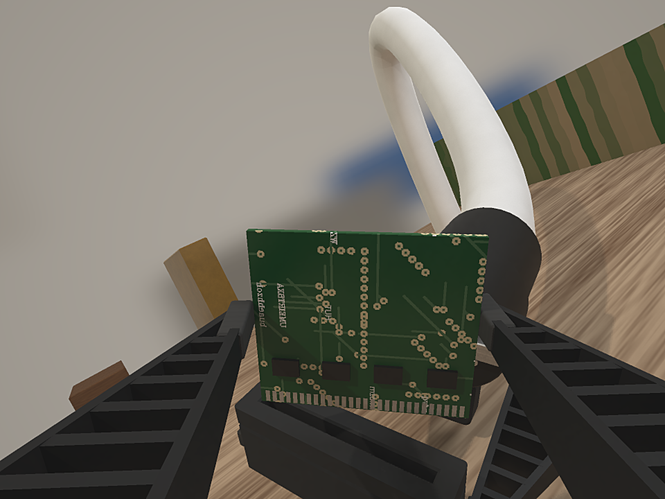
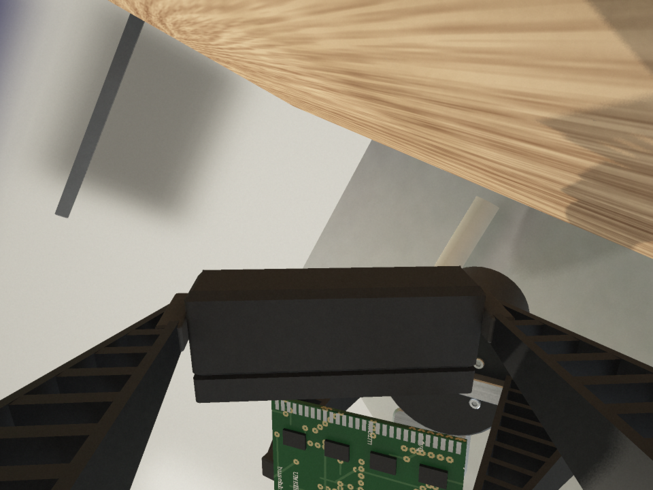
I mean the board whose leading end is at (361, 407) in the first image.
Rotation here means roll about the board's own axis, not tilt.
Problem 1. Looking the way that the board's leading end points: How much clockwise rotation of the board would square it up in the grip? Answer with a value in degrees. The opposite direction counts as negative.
-10
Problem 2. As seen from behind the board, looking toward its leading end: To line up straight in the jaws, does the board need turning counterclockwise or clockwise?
Counterclockwise
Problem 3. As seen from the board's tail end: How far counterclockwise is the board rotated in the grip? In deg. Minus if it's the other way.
-10
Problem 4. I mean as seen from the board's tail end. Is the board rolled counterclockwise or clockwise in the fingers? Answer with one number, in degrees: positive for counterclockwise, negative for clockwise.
-10
